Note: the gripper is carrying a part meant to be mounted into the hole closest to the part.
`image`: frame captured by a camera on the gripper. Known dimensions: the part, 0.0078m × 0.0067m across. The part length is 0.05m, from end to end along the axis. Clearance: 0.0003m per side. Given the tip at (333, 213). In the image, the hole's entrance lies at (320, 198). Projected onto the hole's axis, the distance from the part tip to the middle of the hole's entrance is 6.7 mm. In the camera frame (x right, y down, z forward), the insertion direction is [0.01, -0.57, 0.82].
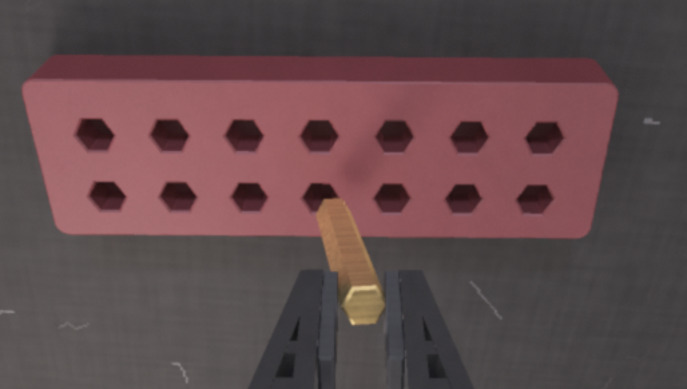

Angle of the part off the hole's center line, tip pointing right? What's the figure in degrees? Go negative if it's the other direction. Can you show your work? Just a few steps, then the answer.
Tip at (333, 213)
30 mm back along its center line: (349, 262)
If it were straight, that would be at (328, 291)
The difference has a component of 18.9 px right
At about 5.37 px/mm, that's 18.9 / 5.37 = 3.5 mm
Its back end leans asin(3.5 / 30) = 7° that way, so its tip points left
Answer: -7

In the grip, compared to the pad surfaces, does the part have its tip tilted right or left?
Left

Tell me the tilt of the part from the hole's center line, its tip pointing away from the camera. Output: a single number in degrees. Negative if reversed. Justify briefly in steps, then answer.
Tip at (333, 213)
30 mm back along its center line: (349, 262)
If it were straight, that would be at (328, 291)
The difference has a component of 28.2 px closer to the camera
At about 4.45 px/mm, that's 28.2 / 4.45 = 6.3 mm
Its back end leans asin(6.3 / 30) = 12° that way, so its tip points farther from the camera
Answer: +12

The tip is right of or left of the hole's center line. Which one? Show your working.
Tip at (333, 213), hole at (320, 198)
Gap along the axis ≈ 6.7 mm
Pushed straight in, it lands at (334, 198)
Its miss has a component of 13.3 px right
Scale that way ≈ 4.41 px/mm
Offset = 13.3 / 4.41 = 3.0 mm
Answer: Right

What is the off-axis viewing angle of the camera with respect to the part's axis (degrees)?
18

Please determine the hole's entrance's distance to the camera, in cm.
17.5 cm

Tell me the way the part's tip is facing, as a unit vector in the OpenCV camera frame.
[-0.13, -0.39, 0.91]
